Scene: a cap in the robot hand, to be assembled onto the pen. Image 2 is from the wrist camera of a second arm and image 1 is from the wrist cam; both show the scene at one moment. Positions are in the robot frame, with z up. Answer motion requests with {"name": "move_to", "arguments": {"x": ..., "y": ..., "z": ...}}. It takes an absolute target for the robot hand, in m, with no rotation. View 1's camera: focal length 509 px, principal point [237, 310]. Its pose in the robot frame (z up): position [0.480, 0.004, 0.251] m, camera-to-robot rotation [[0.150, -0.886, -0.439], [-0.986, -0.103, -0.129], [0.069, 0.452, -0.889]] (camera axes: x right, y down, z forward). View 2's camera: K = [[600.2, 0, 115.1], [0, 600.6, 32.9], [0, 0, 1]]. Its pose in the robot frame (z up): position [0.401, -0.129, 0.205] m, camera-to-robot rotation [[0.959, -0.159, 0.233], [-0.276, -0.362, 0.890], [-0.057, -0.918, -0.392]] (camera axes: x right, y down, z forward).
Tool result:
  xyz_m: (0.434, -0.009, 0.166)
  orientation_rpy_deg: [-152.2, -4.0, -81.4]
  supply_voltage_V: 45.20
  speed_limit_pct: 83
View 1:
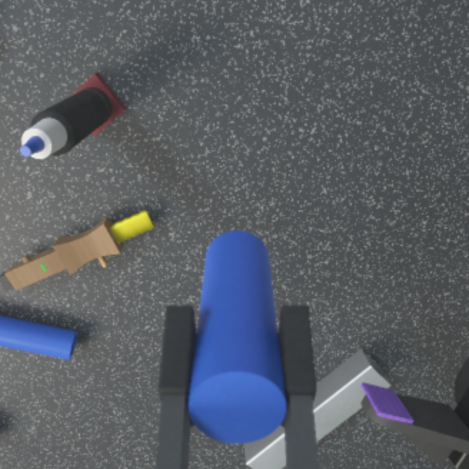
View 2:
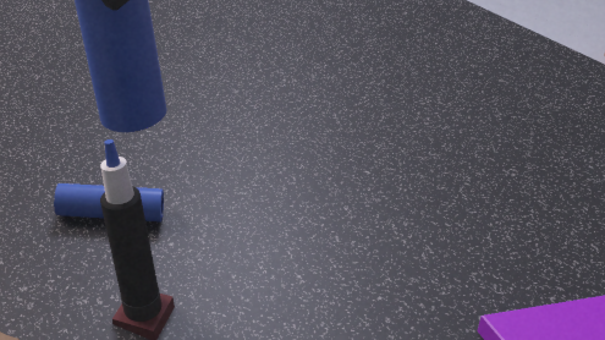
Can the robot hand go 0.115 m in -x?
{"name": "move_to", "arguments": {"x": 0.319, "y": -0.009, "z": 0.166}}
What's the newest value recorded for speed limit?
83%
